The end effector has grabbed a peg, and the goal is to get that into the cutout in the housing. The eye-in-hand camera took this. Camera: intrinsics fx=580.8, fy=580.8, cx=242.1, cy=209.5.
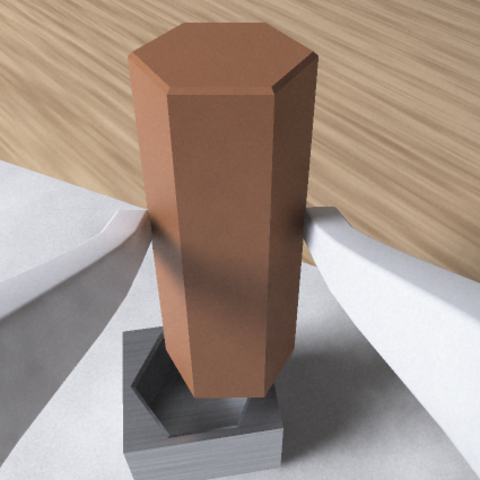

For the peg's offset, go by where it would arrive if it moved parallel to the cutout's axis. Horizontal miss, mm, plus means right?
9.1 mm

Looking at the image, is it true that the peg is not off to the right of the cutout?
No

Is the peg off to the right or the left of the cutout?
It's off to the right.

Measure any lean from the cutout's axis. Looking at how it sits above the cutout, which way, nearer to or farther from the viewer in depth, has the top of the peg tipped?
Away from the viewer

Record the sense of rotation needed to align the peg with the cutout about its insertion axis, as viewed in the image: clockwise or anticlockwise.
anticlockwise

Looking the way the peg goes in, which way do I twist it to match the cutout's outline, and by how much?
Counterclockwise, 8.5°

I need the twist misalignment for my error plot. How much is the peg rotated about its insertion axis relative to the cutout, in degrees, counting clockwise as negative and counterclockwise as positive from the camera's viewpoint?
-8.5°

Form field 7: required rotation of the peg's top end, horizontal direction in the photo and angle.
Left, 1.7°
